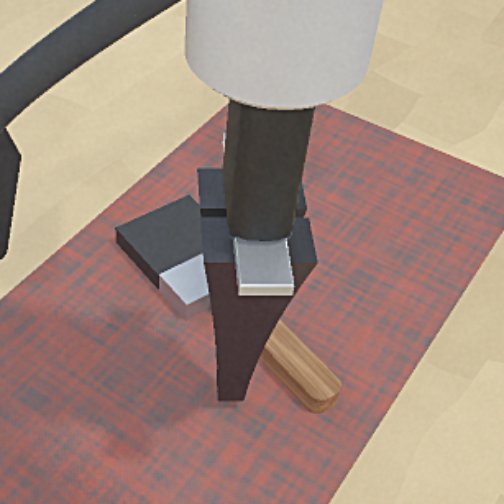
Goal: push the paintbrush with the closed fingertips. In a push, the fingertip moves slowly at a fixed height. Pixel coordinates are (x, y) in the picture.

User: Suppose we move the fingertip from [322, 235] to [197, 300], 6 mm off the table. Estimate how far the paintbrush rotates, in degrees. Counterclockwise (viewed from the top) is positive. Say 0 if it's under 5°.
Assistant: -28
